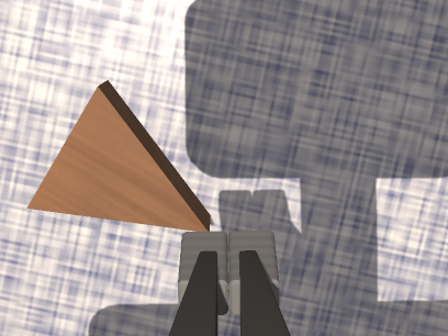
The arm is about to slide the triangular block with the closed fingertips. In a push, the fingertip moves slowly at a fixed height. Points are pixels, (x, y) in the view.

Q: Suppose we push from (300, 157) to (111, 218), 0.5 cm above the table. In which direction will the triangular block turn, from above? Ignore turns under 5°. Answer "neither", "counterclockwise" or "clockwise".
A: clockwise

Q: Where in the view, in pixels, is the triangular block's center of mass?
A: (116, 169)

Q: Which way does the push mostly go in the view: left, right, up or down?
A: left
